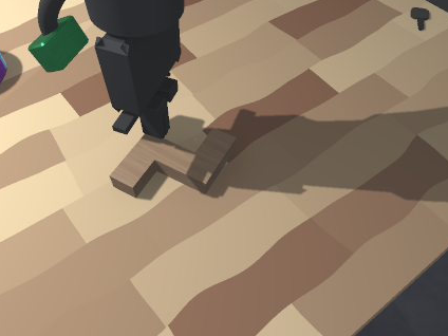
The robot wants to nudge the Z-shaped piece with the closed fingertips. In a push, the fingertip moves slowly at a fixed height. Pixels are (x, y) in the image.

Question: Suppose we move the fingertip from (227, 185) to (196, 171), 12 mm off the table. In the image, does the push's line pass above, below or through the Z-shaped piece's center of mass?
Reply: Through it

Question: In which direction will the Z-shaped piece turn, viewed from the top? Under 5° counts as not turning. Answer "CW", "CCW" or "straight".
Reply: straight
